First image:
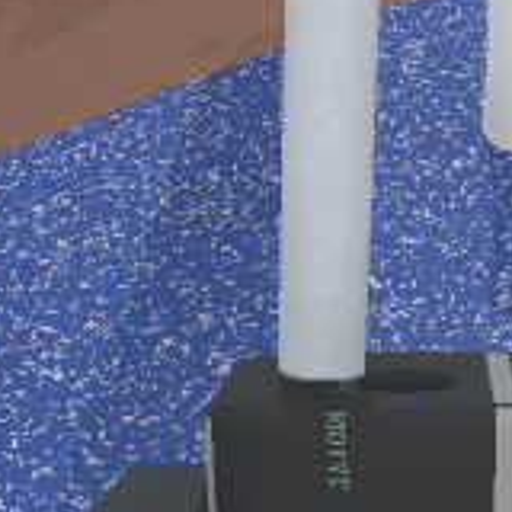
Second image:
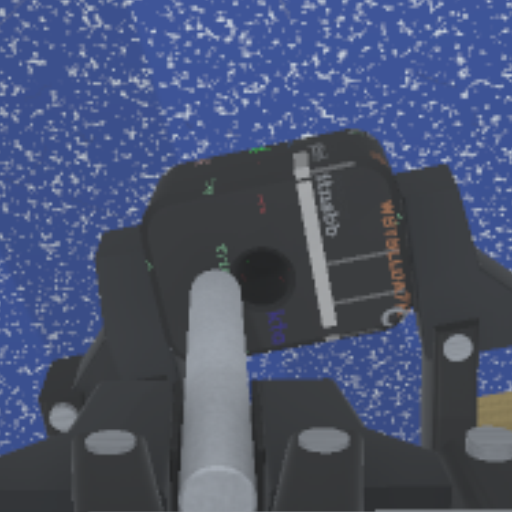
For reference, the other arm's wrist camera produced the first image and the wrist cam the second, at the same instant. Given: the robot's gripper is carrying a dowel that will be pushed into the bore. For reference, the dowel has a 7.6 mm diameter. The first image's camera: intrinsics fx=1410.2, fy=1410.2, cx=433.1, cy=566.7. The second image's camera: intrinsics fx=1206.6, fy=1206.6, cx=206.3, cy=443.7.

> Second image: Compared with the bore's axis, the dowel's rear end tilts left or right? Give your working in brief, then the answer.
Tip at [215, 293]
50 mm back along its center line: [216, 419]
If it were straight, that would be at [192, 425]
The difference has a component of 23.2 px right
At about 8.95 px/mm, that's 23.2 / 8.95 = 2.6 mm
Its rear end leans asin(2.6 / 50) = 3° that way, so its tip points left
Answer: right
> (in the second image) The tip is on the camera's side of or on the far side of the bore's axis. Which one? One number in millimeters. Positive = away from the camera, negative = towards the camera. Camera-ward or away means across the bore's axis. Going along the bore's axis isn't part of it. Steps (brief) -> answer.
The second image: tip at [215, 293], bore at [262, 280]
The first image: tip at [321, 373], bore at [403, 380]
Let g be the gap along the axis, d the offset away from the second image's camera, and s the offset to the right in the second image
s ≈ -6.6 mm
In the second image it looks 2.4 mm out along the axis: 0.28 g + 0.96 d + 0.06 s = 2.4
In the first image it looks 0.7 mm out along the axis: 0.98 g - 0.19 d - 0.07 s = 0.7
Solving: g = 0.8 mm, d = 2.7 mm
Answer: 2.7
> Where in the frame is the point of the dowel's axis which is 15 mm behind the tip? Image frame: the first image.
[326, 195]
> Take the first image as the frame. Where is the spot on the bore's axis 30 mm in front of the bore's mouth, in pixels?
[400, 12]
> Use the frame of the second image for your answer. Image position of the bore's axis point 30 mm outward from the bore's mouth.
[258, 347]
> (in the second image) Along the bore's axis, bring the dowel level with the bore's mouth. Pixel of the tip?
[215, 292]
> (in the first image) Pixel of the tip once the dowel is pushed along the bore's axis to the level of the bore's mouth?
[321, 382]
